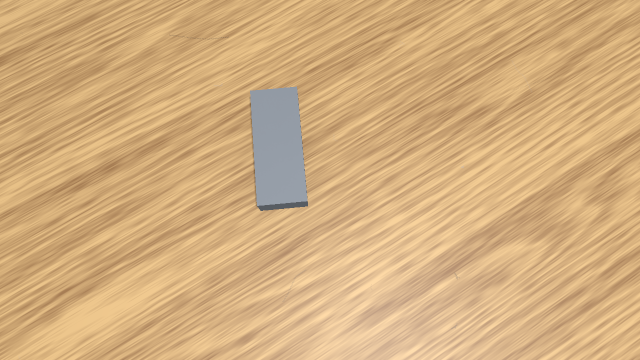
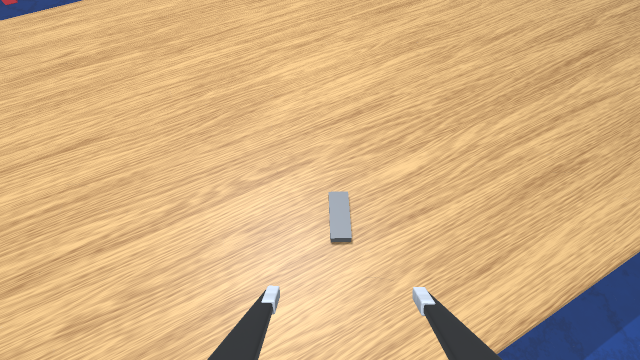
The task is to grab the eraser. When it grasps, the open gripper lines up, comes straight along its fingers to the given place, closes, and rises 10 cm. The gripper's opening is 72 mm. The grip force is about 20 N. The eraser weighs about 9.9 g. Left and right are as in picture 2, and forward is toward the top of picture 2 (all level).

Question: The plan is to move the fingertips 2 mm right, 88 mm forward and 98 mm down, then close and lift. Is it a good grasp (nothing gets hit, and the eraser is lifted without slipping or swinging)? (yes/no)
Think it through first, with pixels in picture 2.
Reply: Open fingertips: [302, 217] and [374, 217]
Their height above the table: 18 mm
Way in: clear.
Between the pads: nothing. They close 7 mm short of it.
Answer: no
